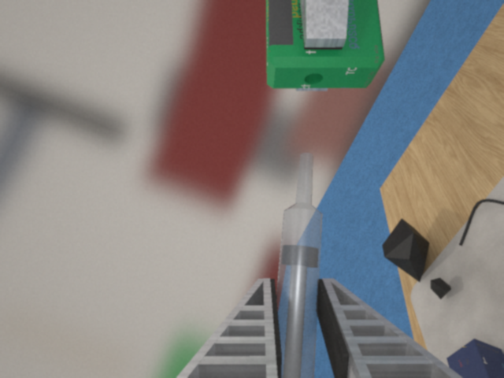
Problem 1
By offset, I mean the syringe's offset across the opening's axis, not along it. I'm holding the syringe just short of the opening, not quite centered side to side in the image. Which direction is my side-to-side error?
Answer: Leftward.

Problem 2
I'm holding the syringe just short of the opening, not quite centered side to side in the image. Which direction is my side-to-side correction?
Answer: Rightward.

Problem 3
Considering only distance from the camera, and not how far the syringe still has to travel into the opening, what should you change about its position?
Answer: Move it closer to the camera

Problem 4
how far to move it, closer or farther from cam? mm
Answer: closer, 10.5 mm

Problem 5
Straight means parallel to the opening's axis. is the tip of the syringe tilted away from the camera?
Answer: yes

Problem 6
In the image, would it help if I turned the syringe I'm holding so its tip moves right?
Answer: No
